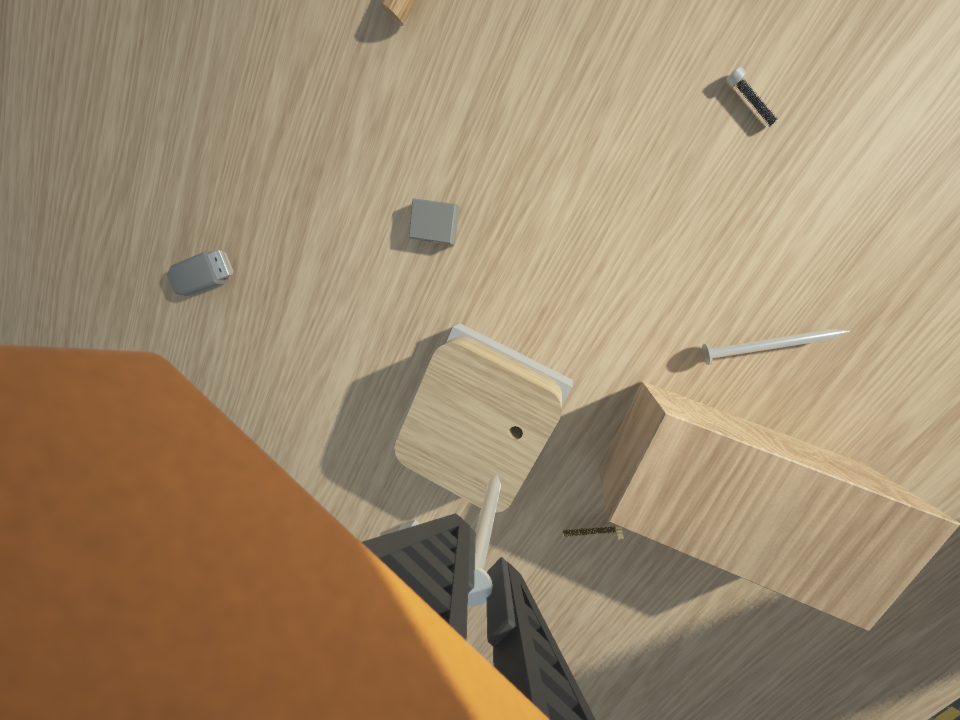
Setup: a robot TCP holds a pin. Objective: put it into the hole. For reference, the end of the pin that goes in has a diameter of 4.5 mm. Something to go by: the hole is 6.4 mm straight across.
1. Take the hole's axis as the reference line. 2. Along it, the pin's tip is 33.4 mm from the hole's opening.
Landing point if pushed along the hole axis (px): (509, 438)

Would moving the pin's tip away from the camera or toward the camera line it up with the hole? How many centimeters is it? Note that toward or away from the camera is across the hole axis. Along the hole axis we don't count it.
0.3 cm toward
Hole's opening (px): (515, 432)

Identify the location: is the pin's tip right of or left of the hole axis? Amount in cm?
0.2 cm left

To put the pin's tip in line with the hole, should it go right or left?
Right
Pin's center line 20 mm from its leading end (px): (489, 505)
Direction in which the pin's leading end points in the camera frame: [0.15, -0.19, 0.97]
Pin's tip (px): (496, 475)

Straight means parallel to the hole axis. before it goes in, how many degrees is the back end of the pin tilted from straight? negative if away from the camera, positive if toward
+3°

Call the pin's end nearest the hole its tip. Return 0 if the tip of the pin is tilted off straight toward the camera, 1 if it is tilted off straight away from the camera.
1
